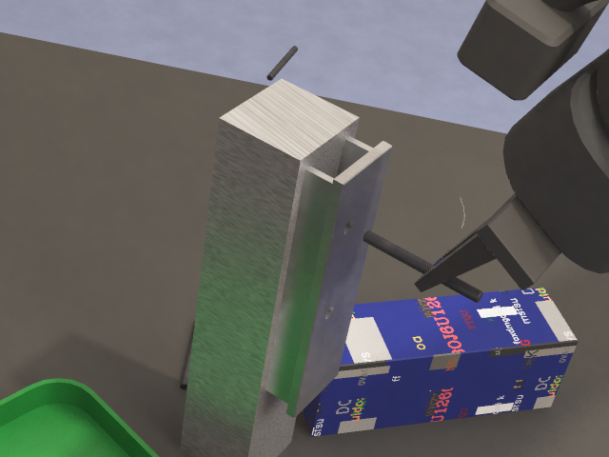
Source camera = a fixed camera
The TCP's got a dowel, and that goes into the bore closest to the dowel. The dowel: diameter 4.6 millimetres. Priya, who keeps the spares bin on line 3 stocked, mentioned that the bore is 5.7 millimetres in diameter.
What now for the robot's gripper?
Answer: It's lined up and straight, so slide it straight in.
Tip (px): (365, 235)
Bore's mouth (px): (348, 226)
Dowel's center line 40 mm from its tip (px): (459, 286)
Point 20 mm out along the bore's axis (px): (393, 251)
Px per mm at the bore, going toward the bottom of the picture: 2.7
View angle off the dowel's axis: 71.3 degrees
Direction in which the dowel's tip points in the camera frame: [-0.81, -0.45, 0.37]
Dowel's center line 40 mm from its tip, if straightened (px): (459, 286)
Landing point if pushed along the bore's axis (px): (348, 226)
